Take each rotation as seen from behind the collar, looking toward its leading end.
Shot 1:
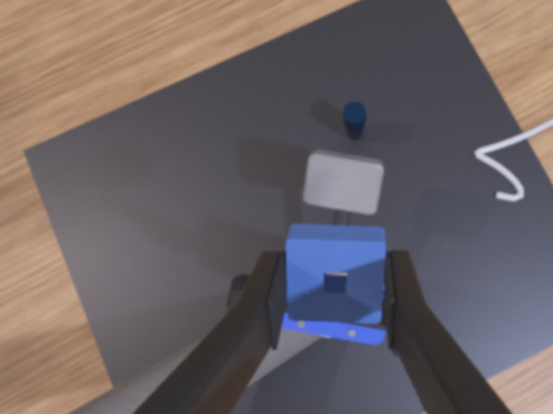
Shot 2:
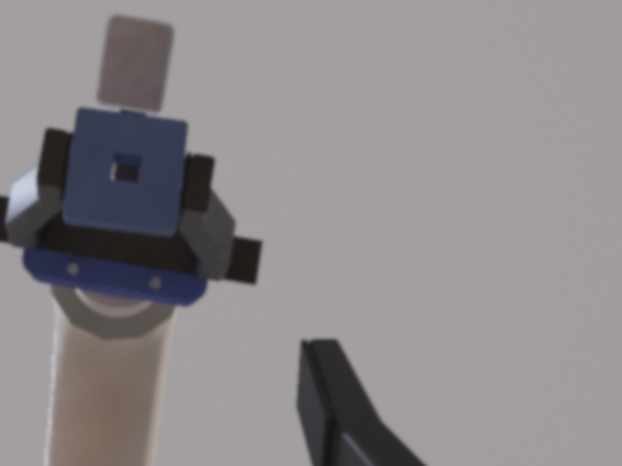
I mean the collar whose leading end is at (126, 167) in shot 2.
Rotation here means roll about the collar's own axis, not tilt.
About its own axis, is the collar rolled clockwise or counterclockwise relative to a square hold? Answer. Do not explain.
clockwise
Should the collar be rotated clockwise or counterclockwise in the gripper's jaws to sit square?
counterclockwise
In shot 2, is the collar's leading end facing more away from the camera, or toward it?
toward
